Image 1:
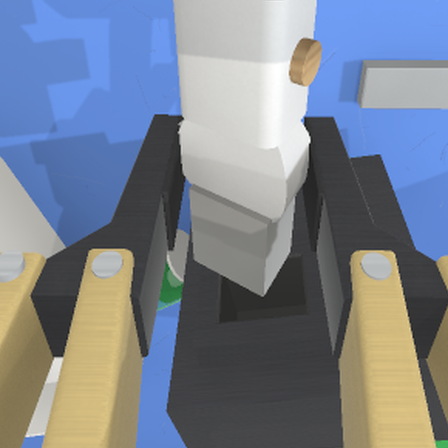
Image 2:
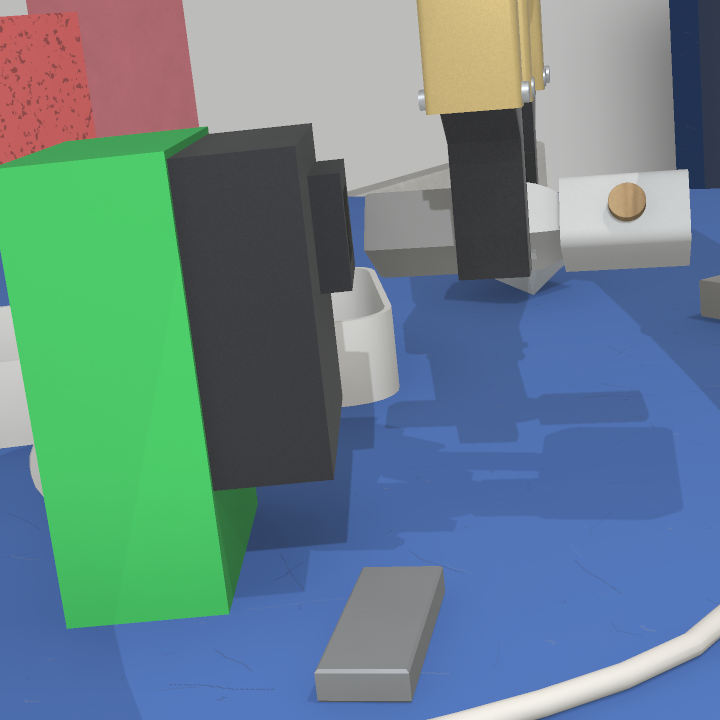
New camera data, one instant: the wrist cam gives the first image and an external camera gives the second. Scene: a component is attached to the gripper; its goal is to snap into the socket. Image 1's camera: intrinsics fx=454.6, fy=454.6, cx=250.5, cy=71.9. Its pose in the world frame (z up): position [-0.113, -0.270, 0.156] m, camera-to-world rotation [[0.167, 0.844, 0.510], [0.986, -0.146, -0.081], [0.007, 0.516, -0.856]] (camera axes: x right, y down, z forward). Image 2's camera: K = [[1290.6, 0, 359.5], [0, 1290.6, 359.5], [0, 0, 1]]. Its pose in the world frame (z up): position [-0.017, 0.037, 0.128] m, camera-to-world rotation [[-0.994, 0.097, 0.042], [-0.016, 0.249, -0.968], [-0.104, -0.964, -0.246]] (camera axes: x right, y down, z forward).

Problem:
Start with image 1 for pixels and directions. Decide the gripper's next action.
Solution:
Tilt the component's rear end 11 degrees to the left, pivoting on its leading end. Twist it 30 degrees anticlockwise, as seen from its rear end. Move the component 2.9 mm to the right and 5.8 mm toward the viewer. Then slide it straight in.
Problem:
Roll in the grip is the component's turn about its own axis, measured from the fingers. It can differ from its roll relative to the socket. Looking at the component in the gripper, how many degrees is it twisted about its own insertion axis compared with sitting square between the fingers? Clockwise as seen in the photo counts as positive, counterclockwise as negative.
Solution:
30°
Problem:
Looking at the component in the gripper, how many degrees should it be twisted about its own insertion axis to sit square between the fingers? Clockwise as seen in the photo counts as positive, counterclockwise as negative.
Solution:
-30°
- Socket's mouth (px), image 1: [261, 286]
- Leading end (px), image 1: [242, 257]
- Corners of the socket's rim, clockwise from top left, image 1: [221, 264], [300, 255], [306, 311], [218, 320]
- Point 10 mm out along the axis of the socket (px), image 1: [255, 262]
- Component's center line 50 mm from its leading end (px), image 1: [244, 103]
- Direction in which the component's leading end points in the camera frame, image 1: [-0.02, 0.86, 0.51]
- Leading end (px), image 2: [372, 236]
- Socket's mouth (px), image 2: [347, 222]
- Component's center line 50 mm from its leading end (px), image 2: [571, 225]
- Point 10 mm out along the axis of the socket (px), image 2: [387, 218]
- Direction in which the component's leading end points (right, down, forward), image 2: [-0.98, 0.04, 0.22]
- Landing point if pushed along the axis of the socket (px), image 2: [350, 239]
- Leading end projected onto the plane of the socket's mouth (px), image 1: [246, 271]
